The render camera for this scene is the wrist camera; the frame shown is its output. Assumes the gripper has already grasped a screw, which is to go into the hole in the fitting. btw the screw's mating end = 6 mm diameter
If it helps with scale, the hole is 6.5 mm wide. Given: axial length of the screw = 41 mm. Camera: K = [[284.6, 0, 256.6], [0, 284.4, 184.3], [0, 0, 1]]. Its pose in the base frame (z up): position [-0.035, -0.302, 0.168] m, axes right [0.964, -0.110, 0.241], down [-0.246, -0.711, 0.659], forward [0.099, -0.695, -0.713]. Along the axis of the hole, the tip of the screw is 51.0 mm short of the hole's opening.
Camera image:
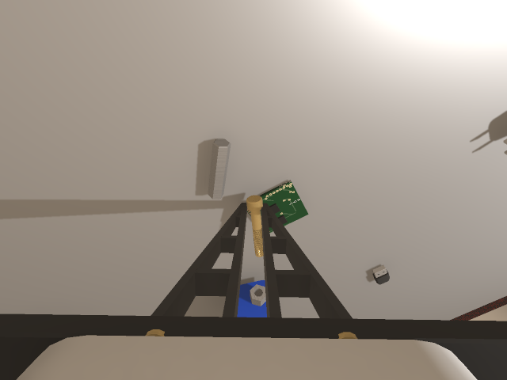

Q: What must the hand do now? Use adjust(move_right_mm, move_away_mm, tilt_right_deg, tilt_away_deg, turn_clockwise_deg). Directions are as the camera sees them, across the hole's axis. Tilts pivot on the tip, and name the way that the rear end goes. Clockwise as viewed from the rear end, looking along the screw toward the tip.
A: adjust(0.2, -0.1, 6, -14, 0)
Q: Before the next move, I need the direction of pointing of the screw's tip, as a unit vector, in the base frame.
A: [-0.09, -0.96, 0.27]
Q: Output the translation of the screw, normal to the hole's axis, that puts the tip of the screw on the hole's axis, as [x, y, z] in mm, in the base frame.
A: [0.1, 0.0, 0.1]
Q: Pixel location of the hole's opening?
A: x=258, y=292
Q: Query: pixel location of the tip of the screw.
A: x=259, y=254
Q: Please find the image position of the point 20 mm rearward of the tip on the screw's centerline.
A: x=257, y=228
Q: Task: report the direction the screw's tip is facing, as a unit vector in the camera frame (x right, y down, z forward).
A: [0.08, 0.88, 0.47]
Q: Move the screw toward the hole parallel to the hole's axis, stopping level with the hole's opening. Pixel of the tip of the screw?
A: x=258, y=292
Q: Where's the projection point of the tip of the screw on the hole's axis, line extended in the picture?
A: x=260, y=254
